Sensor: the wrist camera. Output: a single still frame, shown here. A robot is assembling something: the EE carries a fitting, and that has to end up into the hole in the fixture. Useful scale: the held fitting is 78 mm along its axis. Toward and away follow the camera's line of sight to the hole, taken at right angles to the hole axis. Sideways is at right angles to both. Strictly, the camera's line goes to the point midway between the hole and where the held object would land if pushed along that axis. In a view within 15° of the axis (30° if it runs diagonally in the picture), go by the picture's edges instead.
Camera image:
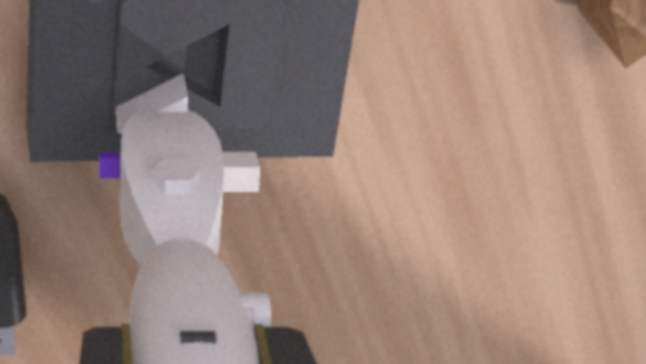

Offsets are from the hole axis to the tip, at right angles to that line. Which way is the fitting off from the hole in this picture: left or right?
left
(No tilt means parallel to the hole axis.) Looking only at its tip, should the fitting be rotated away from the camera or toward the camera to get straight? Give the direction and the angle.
Toward the camera, 2.7°
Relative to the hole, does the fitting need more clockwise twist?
Yes.
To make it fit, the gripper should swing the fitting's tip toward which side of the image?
Left
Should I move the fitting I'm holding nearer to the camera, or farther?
I should move it nearer.
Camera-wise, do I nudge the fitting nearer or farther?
nearer
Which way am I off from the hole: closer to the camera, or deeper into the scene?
Deeper into the scene.
